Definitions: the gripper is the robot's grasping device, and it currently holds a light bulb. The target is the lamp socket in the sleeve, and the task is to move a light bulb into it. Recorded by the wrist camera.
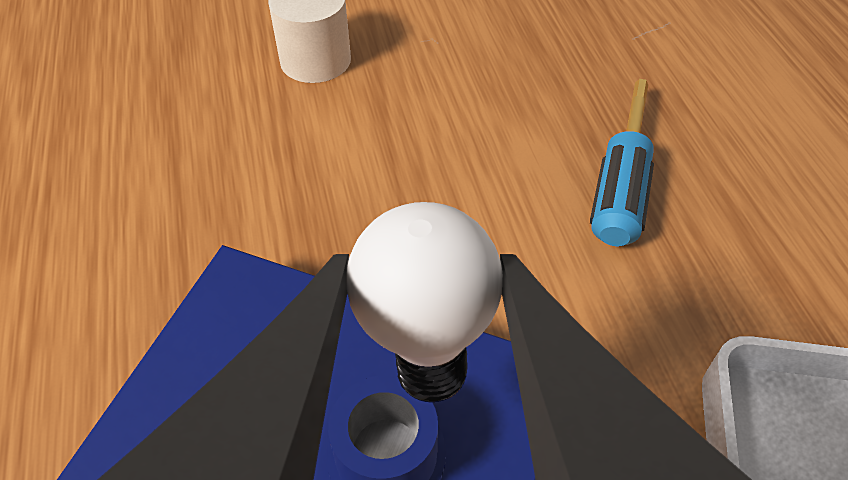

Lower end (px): [432, 373]
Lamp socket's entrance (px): [383, 424]
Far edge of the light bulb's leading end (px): [430, 344]
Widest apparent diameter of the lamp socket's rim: 71 px
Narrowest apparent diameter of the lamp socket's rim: 66 px
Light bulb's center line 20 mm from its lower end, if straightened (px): [433, 319]
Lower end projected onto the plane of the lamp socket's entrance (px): [432, 403]
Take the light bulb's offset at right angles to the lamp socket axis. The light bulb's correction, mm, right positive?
-10.5 mm
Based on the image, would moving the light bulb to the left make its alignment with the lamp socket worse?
No
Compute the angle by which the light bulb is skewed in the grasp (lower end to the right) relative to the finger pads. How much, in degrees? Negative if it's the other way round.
3
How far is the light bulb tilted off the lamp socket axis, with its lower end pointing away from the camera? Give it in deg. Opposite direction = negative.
-3
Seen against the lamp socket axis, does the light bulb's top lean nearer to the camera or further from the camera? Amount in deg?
3 degrees further
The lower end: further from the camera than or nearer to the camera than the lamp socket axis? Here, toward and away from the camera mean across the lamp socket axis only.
Further
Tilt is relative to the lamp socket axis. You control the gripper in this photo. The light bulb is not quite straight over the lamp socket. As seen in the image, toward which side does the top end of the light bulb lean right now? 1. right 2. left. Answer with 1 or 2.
2
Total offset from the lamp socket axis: 11.4 mm
